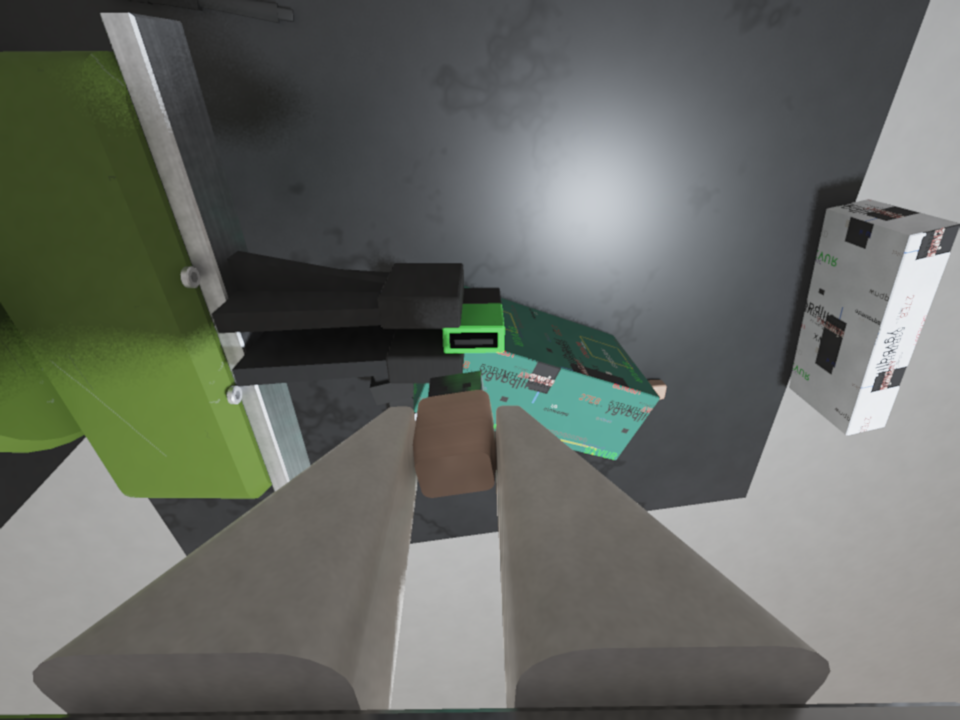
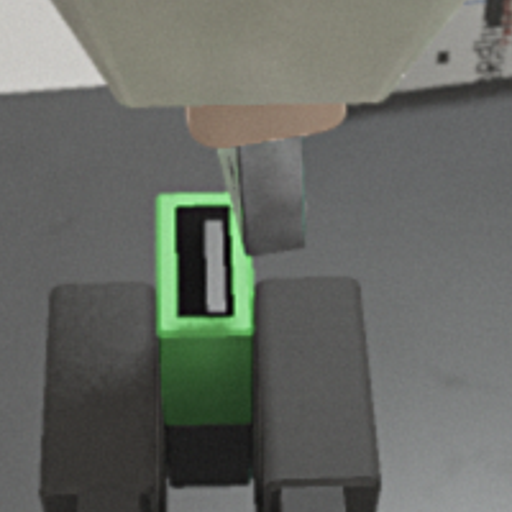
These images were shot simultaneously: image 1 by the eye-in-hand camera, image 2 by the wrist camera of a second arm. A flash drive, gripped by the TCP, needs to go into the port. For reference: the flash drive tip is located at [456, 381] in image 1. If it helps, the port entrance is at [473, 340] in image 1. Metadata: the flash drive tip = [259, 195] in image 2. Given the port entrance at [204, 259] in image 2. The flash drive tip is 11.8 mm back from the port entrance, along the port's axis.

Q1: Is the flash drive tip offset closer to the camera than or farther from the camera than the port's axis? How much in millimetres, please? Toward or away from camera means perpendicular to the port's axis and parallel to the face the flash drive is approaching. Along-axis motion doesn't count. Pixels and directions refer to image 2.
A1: 4 mm closer

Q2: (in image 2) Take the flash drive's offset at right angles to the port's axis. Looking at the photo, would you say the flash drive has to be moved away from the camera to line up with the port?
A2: Yes
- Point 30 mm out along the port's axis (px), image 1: [473, 418]
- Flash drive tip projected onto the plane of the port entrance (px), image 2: [257, 295]
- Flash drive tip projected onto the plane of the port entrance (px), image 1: [458, 355]
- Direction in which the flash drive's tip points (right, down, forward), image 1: [-0.03, -0.49, 0.87]

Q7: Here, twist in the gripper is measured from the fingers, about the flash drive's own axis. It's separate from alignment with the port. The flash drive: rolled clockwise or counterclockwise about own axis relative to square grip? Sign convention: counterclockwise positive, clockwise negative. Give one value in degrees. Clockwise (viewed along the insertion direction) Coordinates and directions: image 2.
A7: 9

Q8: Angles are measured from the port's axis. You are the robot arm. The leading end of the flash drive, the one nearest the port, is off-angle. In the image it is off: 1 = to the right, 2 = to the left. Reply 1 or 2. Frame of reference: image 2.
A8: 1

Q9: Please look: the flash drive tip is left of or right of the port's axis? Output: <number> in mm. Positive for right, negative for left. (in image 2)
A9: 4

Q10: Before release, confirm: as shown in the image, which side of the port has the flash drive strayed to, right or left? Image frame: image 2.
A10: Right
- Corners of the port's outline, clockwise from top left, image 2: [174, 204], [230, 203], [235, 317], [175, 319]
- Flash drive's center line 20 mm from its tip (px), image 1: [455, 436]

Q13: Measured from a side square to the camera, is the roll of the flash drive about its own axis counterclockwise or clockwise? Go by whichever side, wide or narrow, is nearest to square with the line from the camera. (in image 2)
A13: Counterclockwise
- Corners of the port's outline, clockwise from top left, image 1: [448, 332], [498, 331], [498, 348], [449, 349]
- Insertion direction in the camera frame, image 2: [-0.01, 0.62, 0.79]

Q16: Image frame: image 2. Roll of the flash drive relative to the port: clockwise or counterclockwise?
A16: Counterclockwise

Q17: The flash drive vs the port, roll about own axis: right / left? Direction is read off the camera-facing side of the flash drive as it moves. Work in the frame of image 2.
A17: Right
